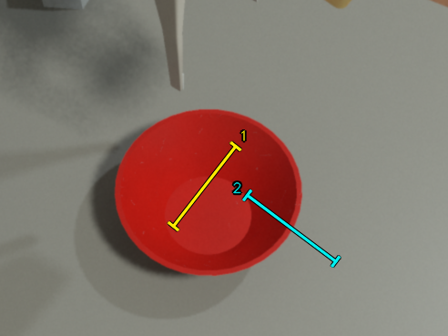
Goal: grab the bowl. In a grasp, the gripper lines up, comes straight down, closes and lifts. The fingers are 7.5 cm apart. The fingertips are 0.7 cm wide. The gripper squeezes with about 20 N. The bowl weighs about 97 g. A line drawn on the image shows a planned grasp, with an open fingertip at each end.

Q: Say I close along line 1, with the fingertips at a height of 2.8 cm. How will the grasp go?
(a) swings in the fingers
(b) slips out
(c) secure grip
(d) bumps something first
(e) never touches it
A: d
